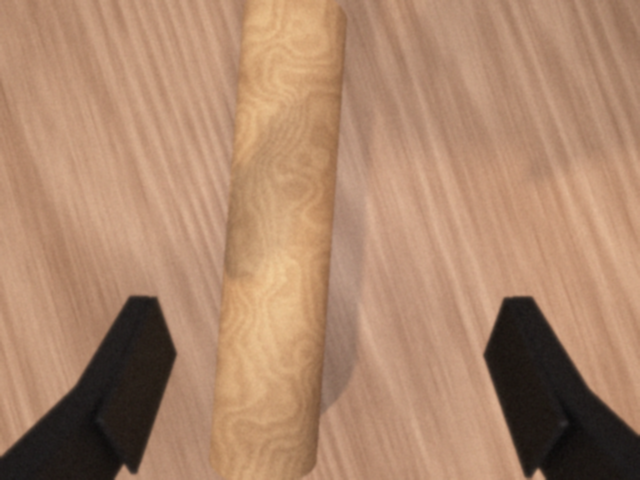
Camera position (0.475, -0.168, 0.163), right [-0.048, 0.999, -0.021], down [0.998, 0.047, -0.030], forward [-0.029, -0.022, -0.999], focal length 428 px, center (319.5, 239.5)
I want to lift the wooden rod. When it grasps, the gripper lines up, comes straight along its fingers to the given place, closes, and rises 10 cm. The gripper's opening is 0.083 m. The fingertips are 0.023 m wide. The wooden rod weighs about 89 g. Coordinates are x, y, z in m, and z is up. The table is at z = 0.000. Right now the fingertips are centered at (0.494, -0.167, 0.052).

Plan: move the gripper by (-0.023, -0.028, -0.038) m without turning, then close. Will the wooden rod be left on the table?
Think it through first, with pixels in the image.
Open fingertips: (134, 236) and (372, 236)
Their height above the table: 0.014 m
Way in: clear.
The fingers overlap it by 0.037 m from their tips.
Width at the pads: 0.036 m
Once gripped, the pads press on it head-on.
Weight: about 89 g
Center of mass: (279, 234)
The pads can hold that.
Answer: No.
